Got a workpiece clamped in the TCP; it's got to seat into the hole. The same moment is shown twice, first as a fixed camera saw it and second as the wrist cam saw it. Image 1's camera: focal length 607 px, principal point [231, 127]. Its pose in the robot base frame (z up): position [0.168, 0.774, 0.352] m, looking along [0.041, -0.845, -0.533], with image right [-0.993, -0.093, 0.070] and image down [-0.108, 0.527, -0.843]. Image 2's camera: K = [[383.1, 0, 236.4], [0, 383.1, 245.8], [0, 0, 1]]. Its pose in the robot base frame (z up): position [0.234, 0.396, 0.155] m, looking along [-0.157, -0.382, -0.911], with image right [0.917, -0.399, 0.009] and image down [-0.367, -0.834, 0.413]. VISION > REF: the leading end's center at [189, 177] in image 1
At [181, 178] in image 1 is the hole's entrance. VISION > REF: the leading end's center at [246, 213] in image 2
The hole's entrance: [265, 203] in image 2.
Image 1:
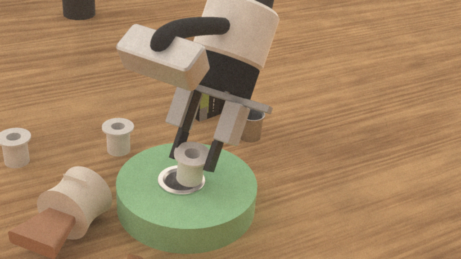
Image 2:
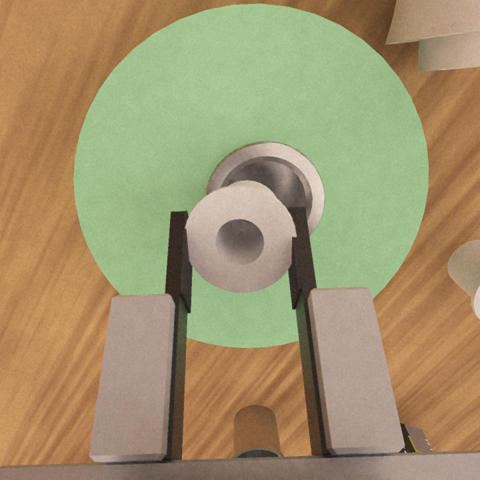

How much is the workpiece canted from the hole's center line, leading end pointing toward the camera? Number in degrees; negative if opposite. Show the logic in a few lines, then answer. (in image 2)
Leading end at [246, 213]
20 mm back along its center line: [242, 232]
If it were straight, that would be at [249, 236]
The difference has a component of 4.7 px toward the camera
At about 3.15 px/mm, that's 4.7 / 3.15 = 1.5 mm
Its back end leans asin(1.5 / 20) = 4° that way, so its leading end points away from the camera
Answer: -4
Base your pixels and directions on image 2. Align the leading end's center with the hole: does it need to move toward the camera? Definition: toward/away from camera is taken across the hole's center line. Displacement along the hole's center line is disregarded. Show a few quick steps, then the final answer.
Image 2: leading end at [246, 213], hole at [265, 203]
Image 1: leading end at [189, 177], hole at [181, 178]
Let g be the gap along the axis, d the offset away from image 2's camera, and s the offset to the right in image 2
s ≈ -6.7 mm
In image 2 it looks 1.7 mm out along the axis: 0.32 g + 0.94 d + 0.07 s = 1.7
In image 1 it looks 1.0 mm out along the axis: 0.8 g + 0.56 d + 0.22 s = 1.0
Solving: g = 1.9 mm, d = 1.6 mm
Answer: yes
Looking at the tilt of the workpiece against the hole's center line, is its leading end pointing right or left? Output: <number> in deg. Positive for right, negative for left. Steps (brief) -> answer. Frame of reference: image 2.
Leading end at [246, 213]
20 mm back along its center line: [242, 232]
If it were straight, that would be at [249, 236]
The difference has a component of 6.2 px left
At about 3.41 px/mm, that's 6.2 / 3.41 = 1.8 mm
Its back end leans asin(1.8 / 20) = 5° that way, so its leading end points right
Answer: 5
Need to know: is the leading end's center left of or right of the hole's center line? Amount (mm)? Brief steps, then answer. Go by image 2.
Leading end at [246, 213], hole at [265, 203]
Gap along the axis ≈ 2.0 mm
Pushed straight in, it lands at [246, 211]
Its miss has a component of 19.4 px left
Scale that way ≈ 2.91 px/mm
Offset = 19.4 / 2.91 = 6.7 mm
Answer: 6.7 mm left
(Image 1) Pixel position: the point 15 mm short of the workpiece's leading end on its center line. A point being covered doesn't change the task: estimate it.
[191, 165]
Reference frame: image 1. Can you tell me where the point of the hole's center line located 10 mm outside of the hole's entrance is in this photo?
[181, 169]
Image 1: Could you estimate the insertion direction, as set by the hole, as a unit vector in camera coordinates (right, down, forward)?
[-0.07, 0.84, 0.53]
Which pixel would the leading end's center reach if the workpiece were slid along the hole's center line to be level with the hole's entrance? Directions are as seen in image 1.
[189, 179]
